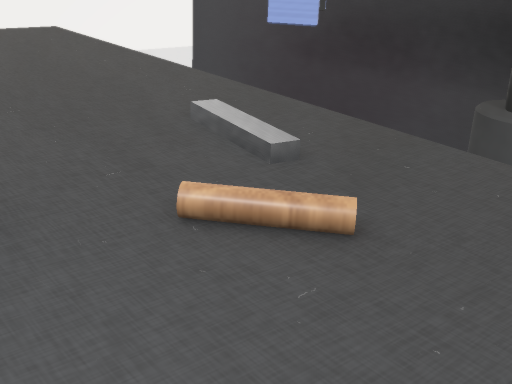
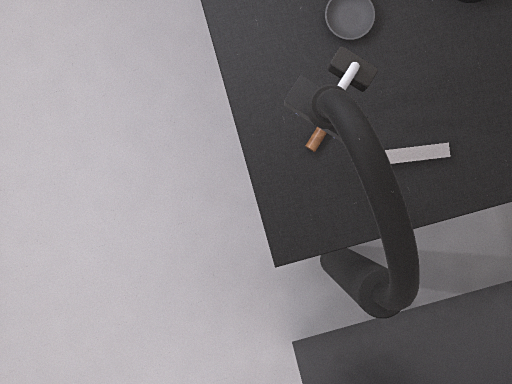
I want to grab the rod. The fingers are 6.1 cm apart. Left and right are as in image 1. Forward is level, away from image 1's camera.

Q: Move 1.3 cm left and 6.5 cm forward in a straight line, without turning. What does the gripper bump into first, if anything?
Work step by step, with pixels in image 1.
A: Path of the gripper's tip: (300, 15) to (270, 2)
Height above the table: 11.6 cm to 11.6 cm
Nothing is in the way.
Answer: Nothing
